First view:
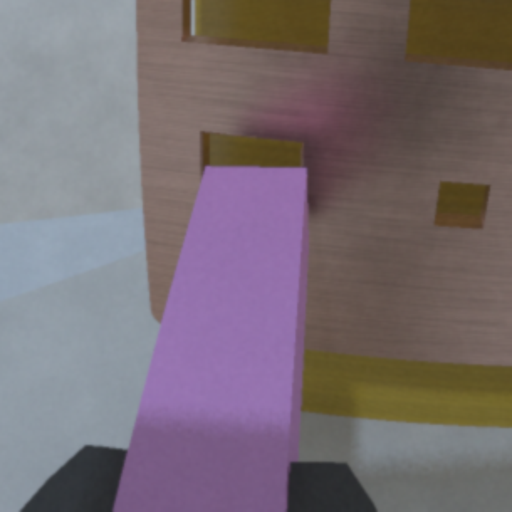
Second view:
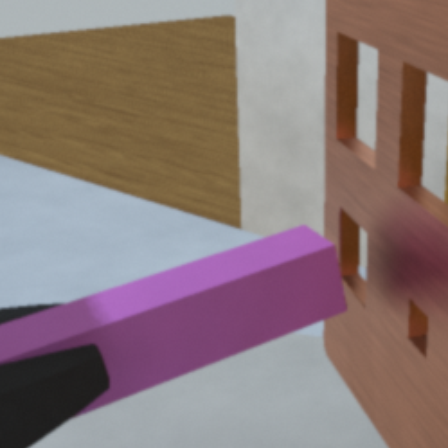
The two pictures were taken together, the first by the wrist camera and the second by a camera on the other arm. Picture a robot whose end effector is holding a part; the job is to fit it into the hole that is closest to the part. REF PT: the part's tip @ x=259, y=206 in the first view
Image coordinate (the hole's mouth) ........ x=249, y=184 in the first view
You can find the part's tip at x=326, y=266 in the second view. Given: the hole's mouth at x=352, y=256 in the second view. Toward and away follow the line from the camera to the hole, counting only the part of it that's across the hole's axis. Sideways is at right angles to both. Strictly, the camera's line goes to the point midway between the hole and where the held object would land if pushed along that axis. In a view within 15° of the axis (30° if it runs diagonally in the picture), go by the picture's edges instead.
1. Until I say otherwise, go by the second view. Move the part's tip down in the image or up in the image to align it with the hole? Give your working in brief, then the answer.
Tip at x=326, y=266, hole at x=352, y=256
Gap along the axis ≈ 8.8 mm
Pushed straight in, it lands at x=357, y=262
Its miss has a component of 6.5 px down in the image
Scale that way ≈ 3.6 px/mm
Offset = 6.5 / 3.6 = 1.8 mm
=> Up

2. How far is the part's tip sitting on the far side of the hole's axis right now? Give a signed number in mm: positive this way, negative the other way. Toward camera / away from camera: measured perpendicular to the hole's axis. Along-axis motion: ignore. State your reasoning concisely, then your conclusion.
The second view: tip at x=326, y=266, hole at x=352, y=256
The first view: tip at x=259, y=206, hole at x=249, y=184
Let g be the gap along the axis, d the offset away from the second view's camera, and s the offset downward in the second view
s ≈ 1.8 mm
In the second view it looks 7.2 mm out along the axis: 0.95 g + 0.32 d = 7.2
In the first view it looks 3.6 mm across the axis (right is positive): -0.66 d + 0.75 s = 3.6
Solving: g = 8.7 mm, d = -3.4 mm
=> -3.4

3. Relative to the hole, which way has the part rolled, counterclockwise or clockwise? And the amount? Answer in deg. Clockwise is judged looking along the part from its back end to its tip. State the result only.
Counterclockwise, 3 degrees

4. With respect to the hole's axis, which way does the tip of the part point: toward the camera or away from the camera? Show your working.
If it were straight, the part would be seen about 73° from end-on
It's seen about 72° from end-on
Its back end leans 73 - 72 = 1° toward the camera, so its tip points away from the camera
=> Away

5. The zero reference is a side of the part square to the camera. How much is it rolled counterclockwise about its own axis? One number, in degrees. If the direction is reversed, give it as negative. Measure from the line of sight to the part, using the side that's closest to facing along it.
-26
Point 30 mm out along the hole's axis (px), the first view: x=211, y=257
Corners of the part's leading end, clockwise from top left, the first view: x=208, y=167, x=304, y=168, x=306, y=242, x=217, y=240
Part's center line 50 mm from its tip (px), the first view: x=227, y=413
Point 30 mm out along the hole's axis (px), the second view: x=245, y=270
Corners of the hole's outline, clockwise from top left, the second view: x=340, y=208, x=366, y=234, x=364, y=307, x=339, y=276
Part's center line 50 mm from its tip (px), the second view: x=142, y=332
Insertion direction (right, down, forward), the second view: [0.90, -0.10, 0.42]
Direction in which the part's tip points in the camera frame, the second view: [0.84, -0.30, 0.45]
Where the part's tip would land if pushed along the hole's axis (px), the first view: x=267, y=187
